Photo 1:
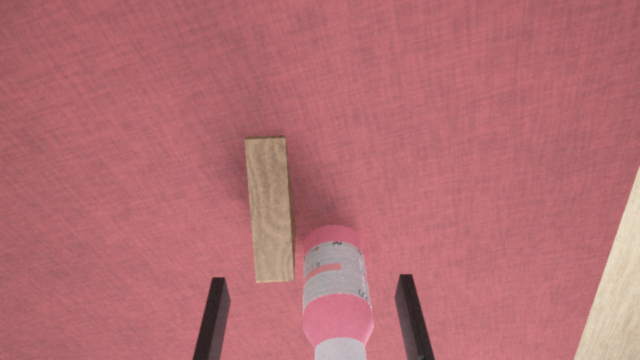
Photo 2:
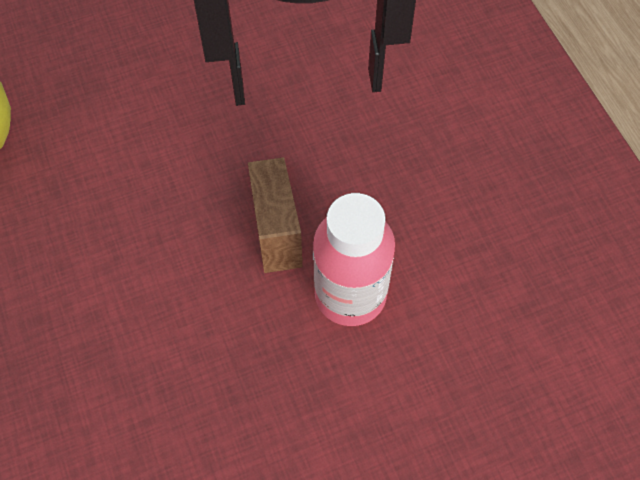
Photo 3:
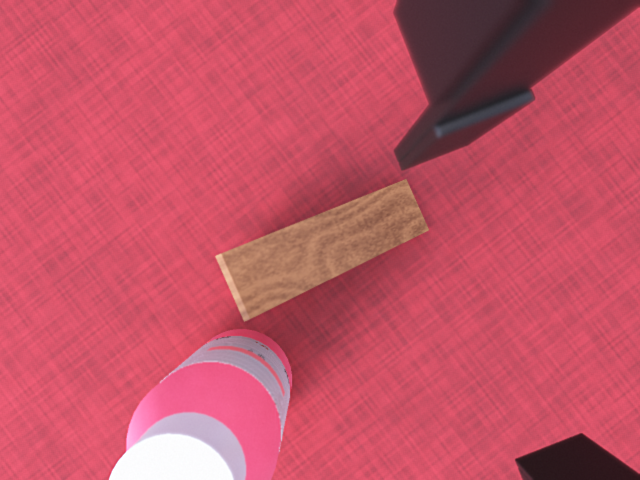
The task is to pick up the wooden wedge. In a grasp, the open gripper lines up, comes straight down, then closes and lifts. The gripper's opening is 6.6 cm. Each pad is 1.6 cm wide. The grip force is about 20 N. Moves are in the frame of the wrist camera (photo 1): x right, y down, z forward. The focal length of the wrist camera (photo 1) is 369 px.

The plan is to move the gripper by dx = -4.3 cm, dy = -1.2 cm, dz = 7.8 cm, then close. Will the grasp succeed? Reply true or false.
true

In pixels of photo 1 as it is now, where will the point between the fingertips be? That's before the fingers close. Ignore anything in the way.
(244, 229)

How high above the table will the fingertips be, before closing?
2.1 cm

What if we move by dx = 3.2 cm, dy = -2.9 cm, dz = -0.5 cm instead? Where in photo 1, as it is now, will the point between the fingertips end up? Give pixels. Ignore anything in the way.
(396, 214)

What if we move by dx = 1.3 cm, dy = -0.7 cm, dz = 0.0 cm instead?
(346, 268)
